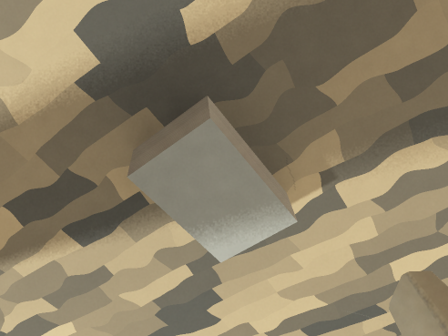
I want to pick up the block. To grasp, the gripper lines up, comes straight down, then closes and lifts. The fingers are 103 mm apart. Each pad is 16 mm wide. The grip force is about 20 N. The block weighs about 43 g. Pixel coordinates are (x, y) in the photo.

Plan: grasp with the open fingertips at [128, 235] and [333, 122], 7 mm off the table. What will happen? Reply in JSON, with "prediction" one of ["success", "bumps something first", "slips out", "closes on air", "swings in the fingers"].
{"prediction": "success"}
